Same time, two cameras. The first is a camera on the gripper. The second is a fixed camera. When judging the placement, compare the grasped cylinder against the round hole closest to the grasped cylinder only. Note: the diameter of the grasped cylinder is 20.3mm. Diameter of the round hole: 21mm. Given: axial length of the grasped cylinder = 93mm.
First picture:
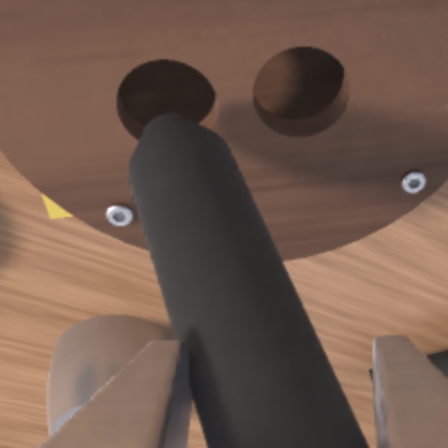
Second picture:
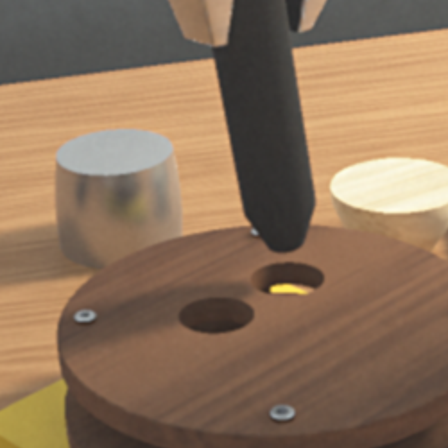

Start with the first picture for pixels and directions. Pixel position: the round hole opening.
(168, 107)
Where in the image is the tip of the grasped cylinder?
(169, 138)
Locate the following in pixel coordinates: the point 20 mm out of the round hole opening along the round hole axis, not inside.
(170, 162)
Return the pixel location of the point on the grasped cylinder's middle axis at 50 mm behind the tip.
(232, 304)
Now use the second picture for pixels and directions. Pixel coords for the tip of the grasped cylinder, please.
(286, 242)
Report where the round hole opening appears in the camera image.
(287, 278)
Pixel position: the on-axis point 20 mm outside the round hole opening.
(286, 214)
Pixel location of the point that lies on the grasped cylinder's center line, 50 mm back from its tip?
(258, 84)
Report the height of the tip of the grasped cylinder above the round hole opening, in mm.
11.3 mm
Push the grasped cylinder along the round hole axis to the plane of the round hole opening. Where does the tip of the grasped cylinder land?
(286, 278)
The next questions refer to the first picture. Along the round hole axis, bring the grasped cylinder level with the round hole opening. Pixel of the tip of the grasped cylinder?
(168, 108)
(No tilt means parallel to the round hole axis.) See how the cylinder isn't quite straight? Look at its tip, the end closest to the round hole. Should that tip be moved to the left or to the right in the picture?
Right
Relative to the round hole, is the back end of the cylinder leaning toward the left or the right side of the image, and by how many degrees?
Toward the right side, 10 degrees
